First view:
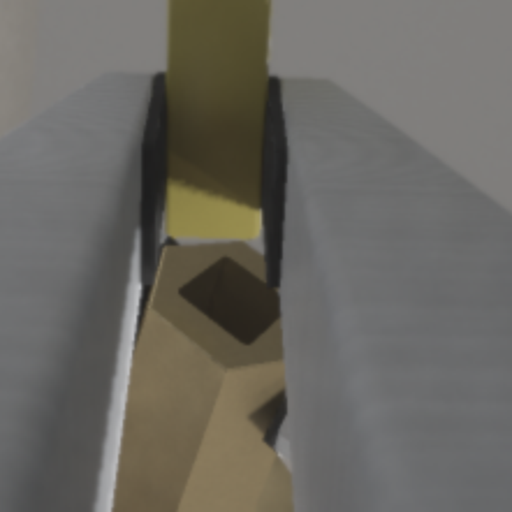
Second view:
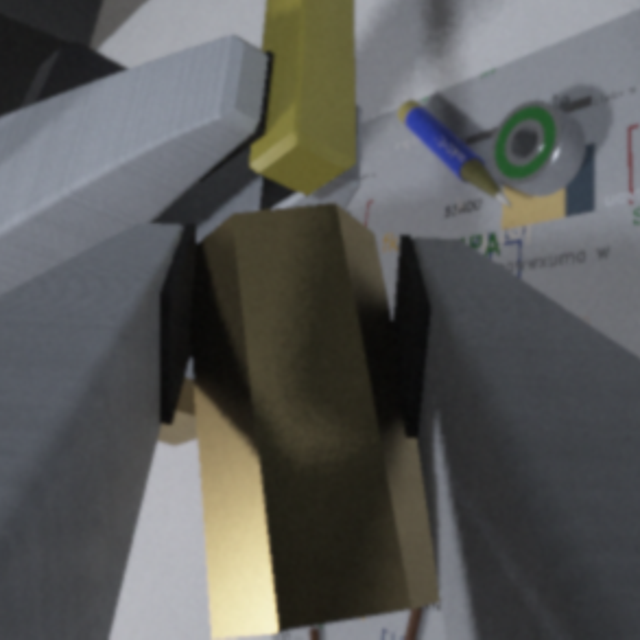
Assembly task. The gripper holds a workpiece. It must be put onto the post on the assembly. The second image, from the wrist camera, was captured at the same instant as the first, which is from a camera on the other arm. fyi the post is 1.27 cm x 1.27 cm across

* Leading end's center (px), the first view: [235, 297]
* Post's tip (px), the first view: [212, 215]
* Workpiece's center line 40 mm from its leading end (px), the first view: [167, 493]
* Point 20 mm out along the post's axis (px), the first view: [208, 330]
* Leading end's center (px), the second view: [280, 241]
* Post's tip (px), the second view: [302, 171]
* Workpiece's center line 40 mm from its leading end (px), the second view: [325, 557]
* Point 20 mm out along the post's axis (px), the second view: [296, 286]
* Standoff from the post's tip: 14.5 mm
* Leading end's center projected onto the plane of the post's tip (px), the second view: [285, 160]
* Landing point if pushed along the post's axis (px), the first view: [239, 213]

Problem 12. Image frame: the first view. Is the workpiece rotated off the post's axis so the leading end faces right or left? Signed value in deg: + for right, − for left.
14

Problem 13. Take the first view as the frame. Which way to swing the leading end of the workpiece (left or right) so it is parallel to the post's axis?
Left

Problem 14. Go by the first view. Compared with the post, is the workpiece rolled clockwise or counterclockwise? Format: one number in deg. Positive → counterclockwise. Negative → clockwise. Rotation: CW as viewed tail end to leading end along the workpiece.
35

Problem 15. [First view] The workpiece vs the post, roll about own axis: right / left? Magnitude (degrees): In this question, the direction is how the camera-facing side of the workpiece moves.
Left, 35 degrees

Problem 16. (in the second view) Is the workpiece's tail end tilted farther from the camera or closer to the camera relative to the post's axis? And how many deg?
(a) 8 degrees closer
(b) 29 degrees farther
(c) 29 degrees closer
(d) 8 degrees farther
d

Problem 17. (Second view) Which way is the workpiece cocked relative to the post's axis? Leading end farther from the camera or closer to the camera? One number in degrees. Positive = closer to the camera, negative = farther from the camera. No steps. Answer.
8
